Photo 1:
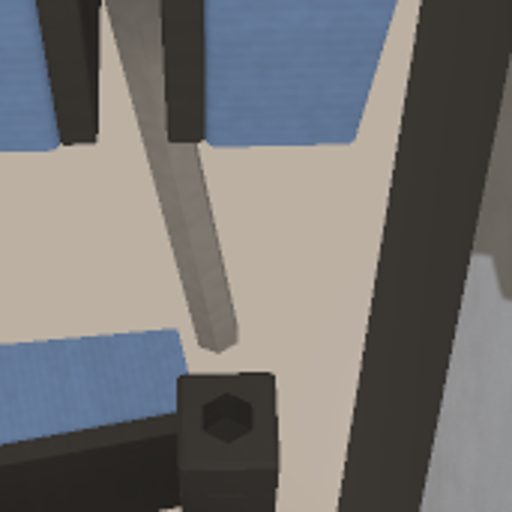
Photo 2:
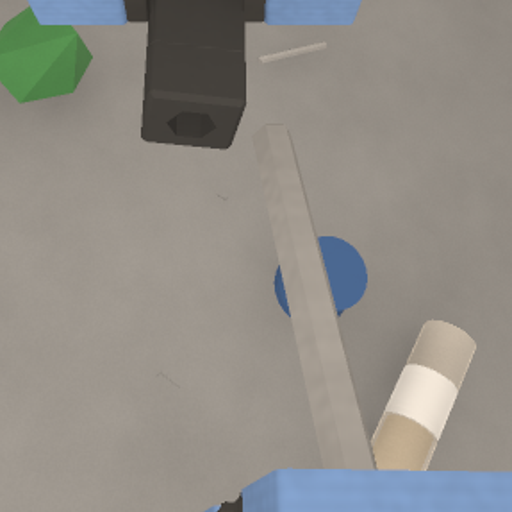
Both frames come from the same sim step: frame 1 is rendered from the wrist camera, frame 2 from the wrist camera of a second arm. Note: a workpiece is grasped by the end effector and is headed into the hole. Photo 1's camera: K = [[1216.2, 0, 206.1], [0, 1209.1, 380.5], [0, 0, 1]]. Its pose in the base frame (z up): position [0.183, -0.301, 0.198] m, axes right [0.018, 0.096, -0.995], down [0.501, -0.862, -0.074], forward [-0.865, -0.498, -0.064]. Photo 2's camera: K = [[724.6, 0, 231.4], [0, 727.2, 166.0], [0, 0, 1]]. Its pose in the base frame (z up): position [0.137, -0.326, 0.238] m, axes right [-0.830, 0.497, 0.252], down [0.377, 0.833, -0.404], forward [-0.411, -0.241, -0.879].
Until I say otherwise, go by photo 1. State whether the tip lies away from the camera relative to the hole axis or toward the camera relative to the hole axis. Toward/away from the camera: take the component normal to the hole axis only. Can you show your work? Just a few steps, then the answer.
Photo 1: tip at (218, 337), hole at (227, 417)
Photo 2: tip at (271, 134), hole at (191, 125)
Let g be the gap along the axis, d the offset away from photo 1's camera, and s the offset to the right in photo 1
s ≈ -0.6 mm
In photo 1 it looks 5.5 mm out along the axis: 0.44 g + 0.9 d + 0.01 s = 5.5
In photo 2 it looks 0.5 mm out along the axis: 0.83 g + 0.09 d + 0.55 s = 0.5
Solving: g = 0.4 mm, d = 5.9 mm
Answer: Away
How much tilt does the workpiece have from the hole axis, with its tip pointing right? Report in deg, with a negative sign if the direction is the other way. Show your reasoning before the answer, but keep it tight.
Tip at (218, 337)
20 mm back along its center line: (164, 118)
If it were straight, that would be at (218, 147)
The difference has a component of 54.4 px left
At about 18.75 px/mm, that's 54.4 / 18.75 = 2.9 mm
Its rear end leans asin(2.9 / 20) = 8° that way, so its tip points right
Answer: +8
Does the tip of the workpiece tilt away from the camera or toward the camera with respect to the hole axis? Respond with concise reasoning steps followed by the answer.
If it were straight, the workpiece would be seen about 30° from end-on
It's seen about 37° from end-on
Its rear end leans 37 - 30 = 7° away from the camera, so its tip points toward the camera
Answer: Toward
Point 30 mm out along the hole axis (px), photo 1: (231, 113)
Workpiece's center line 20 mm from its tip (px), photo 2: (333, 395)
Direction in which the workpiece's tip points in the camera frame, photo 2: [-0.15, -0.79, 0.60]
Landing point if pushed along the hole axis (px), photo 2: (270, 130)
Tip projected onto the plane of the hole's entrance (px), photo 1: (218, 339)
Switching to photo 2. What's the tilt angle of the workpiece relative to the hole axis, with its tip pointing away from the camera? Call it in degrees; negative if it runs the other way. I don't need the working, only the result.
+7
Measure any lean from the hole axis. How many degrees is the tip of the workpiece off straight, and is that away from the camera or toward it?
7°, away from the camera
